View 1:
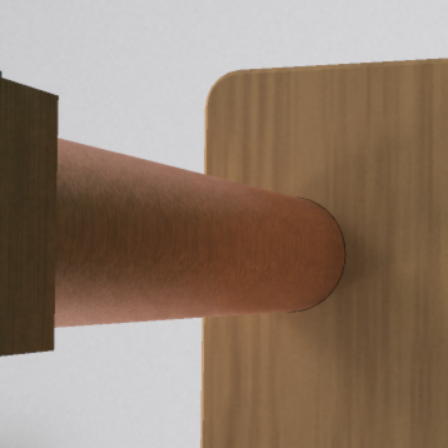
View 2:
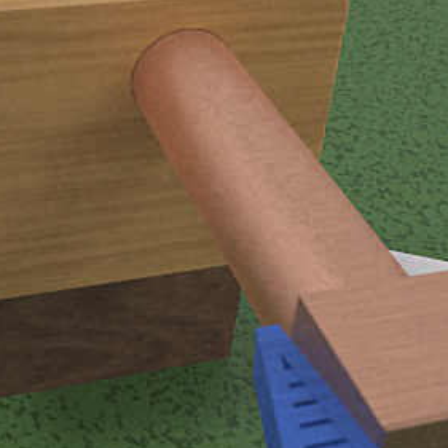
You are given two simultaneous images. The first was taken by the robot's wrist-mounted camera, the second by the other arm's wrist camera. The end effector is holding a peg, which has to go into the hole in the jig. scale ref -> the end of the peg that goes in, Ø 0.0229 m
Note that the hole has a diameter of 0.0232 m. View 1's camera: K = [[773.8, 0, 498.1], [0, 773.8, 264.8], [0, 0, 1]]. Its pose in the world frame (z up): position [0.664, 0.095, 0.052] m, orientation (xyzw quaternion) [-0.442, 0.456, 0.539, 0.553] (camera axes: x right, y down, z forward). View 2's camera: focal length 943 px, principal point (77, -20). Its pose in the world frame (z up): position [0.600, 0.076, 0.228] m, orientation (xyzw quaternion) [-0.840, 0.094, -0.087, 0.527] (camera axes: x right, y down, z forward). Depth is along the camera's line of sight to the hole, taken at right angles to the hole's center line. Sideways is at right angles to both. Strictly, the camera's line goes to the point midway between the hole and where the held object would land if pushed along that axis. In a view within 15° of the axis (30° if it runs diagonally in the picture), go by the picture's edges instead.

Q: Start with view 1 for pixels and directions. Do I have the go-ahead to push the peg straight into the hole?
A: Yes. It's lined up and straight, so guide it straight in.

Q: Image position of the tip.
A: (291, 254)

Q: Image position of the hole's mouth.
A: (291, 254)

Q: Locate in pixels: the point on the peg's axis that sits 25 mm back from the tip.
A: (223, 248)

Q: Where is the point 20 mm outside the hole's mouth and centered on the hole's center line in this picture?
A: (239, 249)

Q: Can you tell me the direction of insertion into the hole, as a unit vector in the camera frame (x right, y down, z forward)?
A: [0.19, 0.03, 0.98]

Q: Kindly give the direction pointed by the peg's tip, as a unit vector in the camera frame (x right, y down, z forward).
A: [0.20, 0.03, 0.98]

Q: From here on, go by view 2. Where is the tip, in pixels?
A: (182, 76)

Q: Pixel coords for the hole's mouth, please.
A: (182, 75)

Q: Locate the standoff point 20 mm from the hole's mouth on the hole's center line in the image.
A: (217, 127)

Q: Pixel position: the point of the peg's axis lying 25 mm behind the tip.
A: (227, 142)

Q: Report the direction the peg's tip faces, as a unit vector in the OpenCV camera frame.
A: [-0.25, -0.42, 0.87]

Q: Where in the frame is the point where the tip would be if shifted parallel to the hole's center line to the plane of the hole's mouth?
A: (182, 75)

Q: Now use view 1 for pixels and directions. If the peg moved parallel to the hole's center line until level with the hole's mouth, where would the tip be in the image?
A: (291, 254)

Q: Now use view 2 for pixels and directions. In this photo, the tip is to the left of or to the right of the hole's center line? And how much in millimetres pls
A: 0 mm
